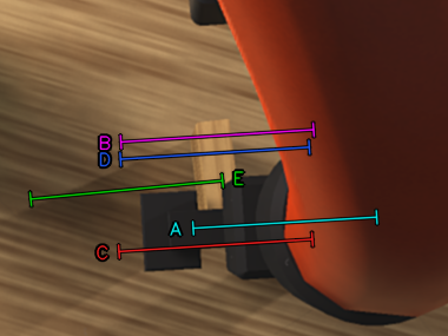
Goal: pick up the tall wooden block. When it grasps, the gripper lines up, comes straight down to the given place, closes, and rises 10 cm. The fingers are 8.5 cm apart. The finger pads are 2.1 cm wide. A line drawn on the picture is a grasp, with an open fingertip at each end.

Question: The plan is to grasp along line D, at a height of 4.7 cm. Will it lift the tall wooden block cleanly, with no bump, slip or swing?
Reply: Yes.
